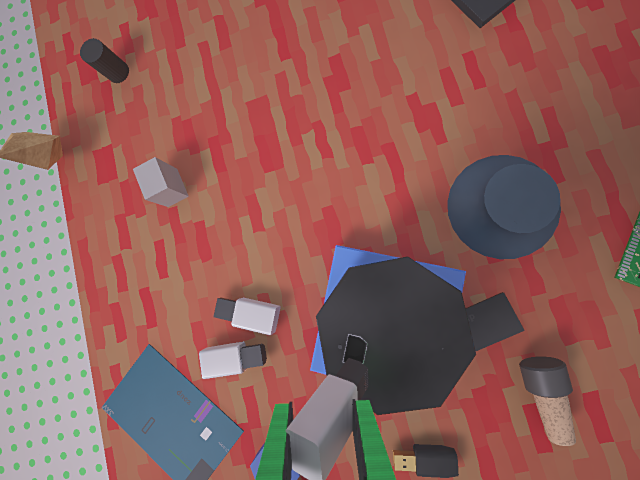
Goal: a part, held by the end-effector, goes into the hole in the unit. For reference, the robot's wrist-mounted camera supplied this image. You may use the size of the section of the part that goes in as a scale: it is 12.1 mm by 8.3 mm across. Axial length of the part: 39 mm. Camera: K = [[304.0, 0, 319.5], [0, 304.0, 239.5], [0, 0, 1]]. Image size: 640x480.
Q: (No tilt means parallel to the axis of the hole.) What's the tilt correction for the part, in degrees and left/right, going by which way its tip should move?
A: 24° left

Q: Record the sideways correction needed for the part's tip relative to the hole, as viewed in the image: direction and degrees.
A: Left, 24°

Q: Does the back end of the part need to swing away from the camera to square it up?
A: No

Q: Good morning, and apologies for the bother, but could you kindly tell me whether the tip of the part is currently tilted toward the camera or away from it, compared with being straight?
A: Toward

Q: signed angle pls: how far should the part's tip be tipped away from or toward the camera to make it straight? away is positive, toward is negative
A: +25°

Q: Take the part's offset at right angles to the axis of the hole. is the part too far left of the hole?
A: no

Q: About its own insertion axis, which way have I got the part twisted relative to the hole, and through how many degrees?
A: Counterclockwise, through 9 degrees.

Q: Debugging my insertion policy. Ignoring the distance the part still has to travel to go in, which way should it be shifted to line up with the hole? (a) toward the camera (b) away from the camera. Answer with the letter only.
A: a

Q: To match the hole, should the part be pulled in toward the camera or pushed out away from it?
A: Pulled in

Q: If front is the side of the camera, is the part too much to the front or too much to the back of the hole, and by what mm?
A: Too much to the back, 3.7 mm.
